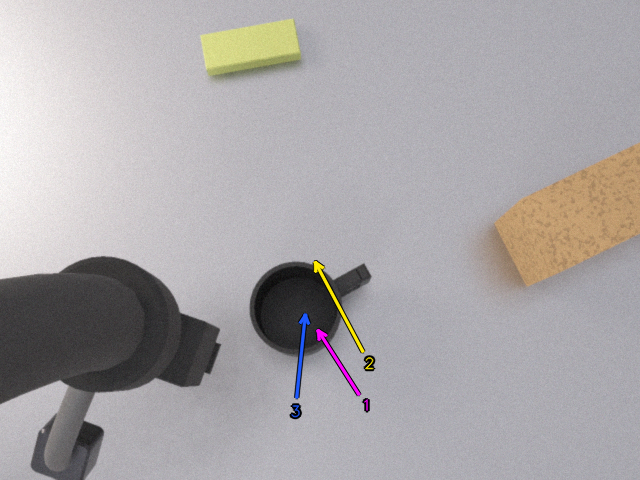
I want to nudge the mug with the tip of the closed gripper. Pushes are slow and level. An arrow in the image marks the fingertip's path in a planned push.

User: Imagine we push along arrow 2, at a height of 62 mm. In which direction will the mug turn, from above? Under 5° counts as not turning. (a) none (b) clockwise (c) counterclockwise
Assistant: c
